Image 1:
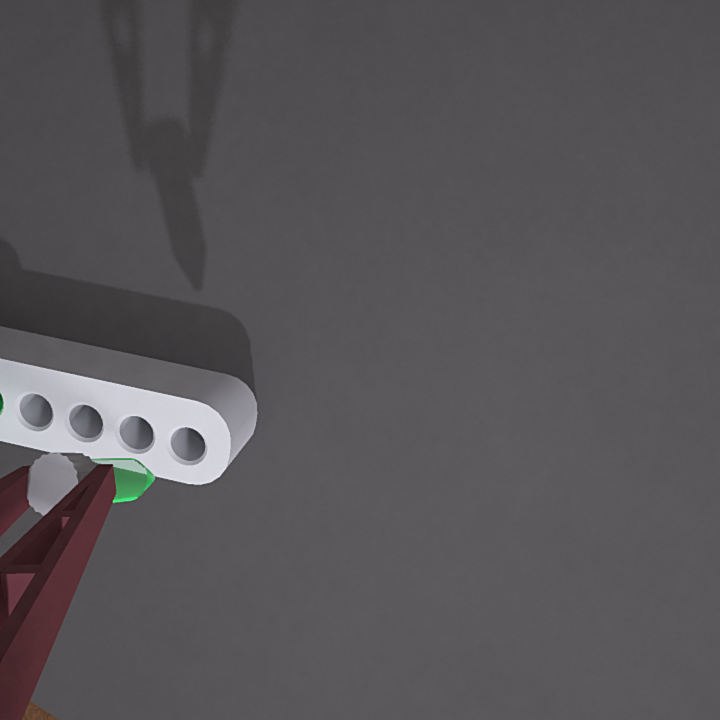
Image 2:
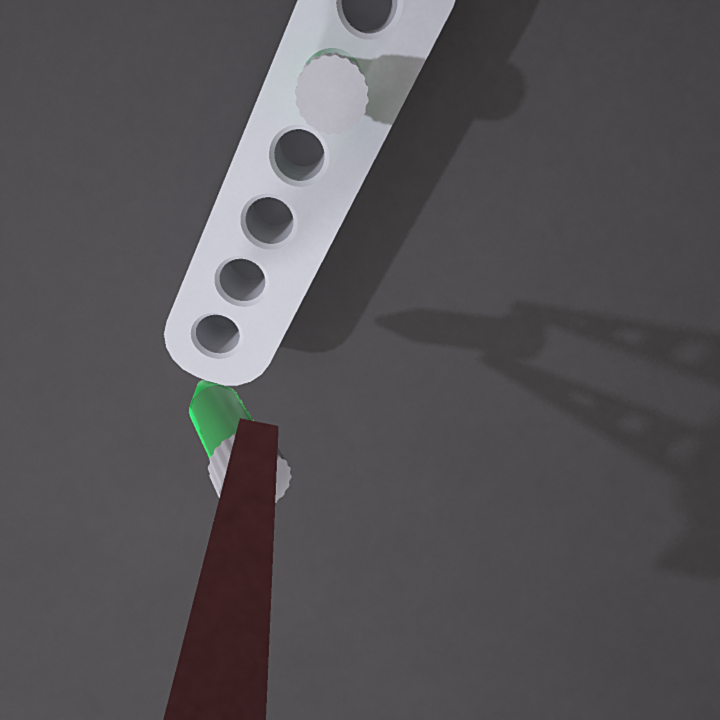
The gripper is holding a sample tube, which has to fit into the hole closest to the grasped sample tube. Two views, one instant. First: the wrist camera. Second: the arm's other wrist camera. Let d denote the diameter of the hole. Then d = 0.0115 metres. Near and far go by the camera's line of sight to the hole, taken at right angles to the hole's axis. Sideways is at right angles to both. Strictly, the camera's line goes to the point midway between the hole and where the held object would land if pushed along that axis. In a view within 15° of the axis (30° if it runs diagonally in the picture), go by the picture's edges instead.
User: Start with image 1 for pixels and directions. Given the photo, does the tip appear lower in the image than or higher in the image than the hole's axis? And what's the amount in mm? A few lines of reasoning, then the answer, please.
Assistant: Tip at (150, 477), hole at (186, 445)
Gap along the axis ≈ 24.1 mm
Pushed straight in, it lands at (185, 443)
Its miss has a component of 2.3 px toward the top of the picture
Scale that way ≈ 3.21 px/mm
Offset = 2.3 / 3.21 = 0.7 mm
Answer: 0.7 mm higher
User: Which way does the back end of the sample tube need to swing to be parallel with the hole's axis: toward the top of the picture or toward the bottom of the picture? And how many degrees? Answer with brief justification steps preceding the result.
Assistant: Tip at (150, 477)
30 mm back along its center line: (75, 482)
If it were straight, that would be at (90, 536)
The difference has a component of 49.2 px toward the top of the picture
At about 4.39 px/mm, that's 49.2 / 4.39 = 11.2 mm
Its back end leans asin(11.2 / 30) = 22° that way, so its tip points toward the bottom of the picture
Answer: 22° down
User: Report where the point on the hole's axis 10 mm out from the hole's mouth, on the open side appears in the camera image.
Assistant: (172, 459)
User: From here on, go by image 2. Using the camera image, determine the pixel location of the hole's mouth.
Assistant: (217, 336)
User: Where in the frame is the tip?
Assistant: (203, 385)
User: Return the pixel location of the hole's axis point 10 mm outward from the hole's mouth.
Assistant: (210, 354)
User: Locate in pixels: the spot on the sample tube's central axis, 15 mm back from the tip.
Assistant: (221, 419)
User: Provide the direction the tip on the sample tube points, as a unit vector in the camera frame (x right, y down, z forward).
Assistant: [-0.45, -0.45, 0.77]
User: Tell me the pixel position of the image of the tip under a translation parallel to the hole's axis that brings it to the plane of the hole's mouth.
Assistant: (220, 336)
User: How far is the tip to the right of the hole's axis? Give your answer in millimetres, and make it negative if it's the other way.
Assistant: 0.9
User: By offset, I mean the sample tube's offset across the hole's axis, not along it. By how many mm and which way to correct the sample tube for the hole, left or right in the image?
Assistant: 0.9 mm left
